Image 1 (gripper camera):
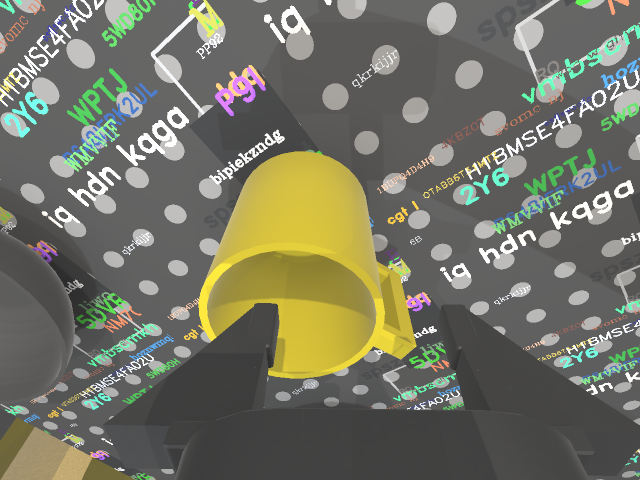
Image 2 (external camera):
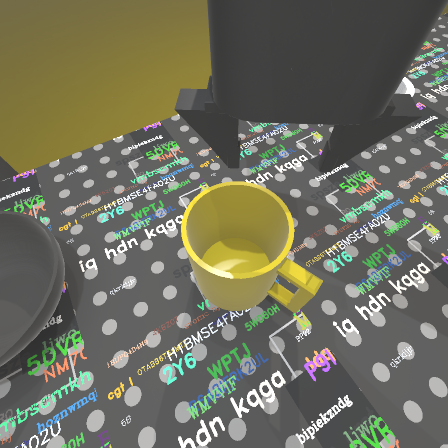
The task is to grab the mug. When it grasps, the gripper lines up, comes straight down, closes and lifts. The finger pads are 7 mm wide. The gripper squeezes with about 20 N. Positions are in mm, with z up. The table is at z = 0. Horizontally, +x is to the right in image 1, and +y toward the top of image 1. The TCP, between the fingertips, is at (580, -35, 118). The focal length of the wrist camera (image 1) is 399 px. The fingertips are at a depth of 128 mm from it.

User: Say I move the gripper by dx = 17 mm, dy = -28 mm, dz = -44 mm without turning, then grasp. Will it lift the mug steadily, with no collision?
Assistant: Yes

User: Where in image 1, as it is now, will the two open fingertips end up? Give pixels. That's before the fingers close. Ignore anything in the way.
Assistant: (330, 291) and (443, 292)

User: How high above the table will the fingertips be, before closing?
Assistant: 74 mm

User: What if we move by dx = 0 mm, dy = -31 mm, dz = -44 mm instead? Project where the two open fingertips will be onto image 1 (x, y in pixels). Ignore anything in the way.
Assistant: (292, 294) and (405, 295)

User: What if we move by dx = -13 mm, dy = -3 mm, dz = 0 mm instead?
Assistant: (239, 320) and (396, 321)
